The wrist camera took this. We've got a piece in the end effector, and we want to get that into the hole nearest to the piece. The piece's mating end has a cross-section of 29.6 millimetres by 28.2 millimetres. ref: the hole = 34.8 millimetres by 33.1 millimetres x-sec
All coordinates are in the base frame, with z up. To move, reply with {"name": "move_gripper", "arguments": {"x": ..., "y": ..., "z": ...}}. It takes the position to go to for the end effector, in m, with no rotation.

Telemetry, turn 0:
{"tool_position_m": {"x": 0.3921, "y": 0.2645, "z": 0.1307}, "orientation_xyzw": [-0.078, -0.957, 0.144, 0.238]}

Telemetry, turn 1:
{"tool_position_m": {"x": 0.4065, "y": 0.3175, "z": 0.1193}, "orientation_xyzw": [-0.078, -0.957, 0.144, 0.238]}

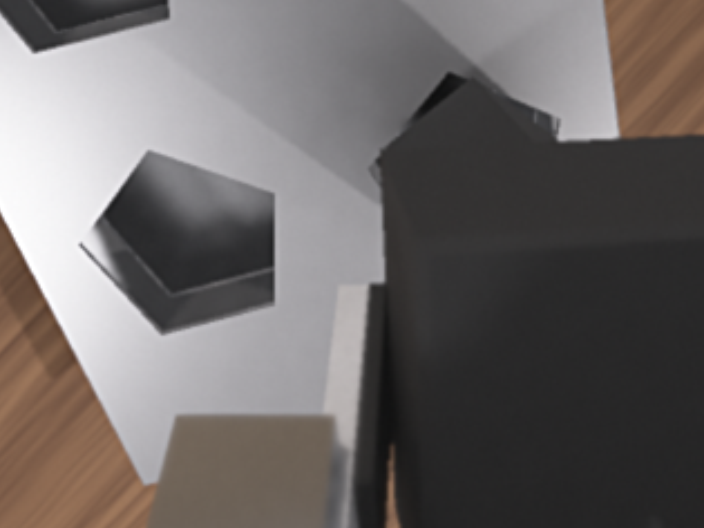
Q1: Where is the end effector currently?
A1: {"x": 0.4065, "y": 0.3175, "z": 0.1193}

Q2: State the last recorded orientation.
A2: [-0.078, -0.957, 0.144, 0.238]
